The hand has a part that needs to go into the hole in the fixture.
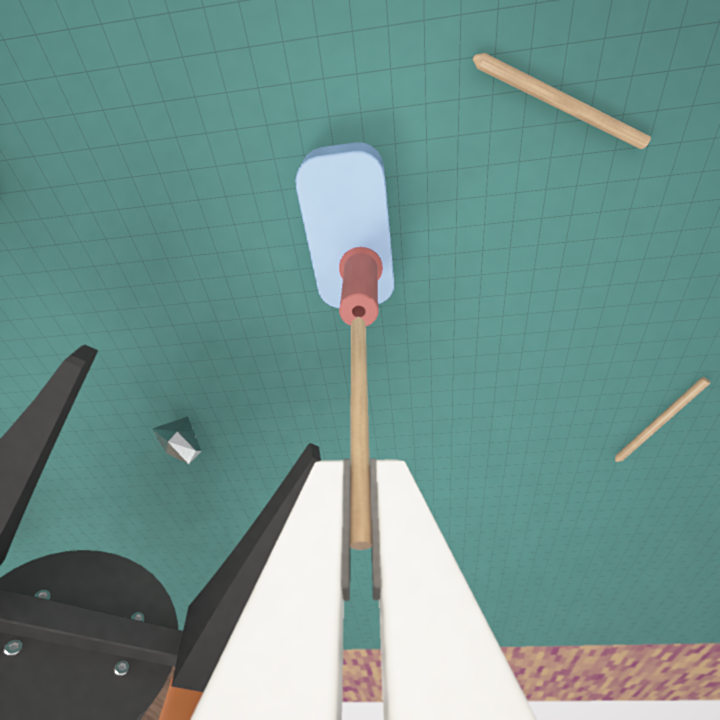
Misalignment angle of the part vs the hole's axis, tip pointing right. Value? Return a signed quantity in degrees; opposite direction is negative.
-2
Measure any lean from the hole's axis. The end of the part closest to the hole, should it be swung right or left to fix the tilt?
It should be swung right.
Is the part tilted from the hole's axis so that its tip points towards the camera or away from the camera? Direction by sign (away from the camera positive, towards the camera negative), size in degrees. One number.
-8
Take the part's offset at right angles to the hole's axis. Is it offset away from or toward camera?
Toward
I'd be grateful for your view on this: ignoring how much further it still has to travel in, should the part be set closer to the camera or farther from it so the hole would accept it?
farther
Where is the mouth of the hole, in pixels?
(358, 311)
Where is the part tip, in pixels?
(358, 318)
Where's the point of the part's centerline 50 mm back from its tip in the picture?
(360, 469)
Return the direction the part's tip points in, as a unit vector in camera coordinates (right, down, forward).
[-0.01, -0.72, 0.69]
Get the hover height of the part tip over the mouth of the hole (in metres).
0.010 m
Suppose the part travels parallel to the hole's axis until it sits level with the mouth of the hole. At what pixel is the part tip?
(359, 301)
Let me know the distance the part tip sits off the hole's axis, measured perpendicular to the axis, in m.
0.004 m
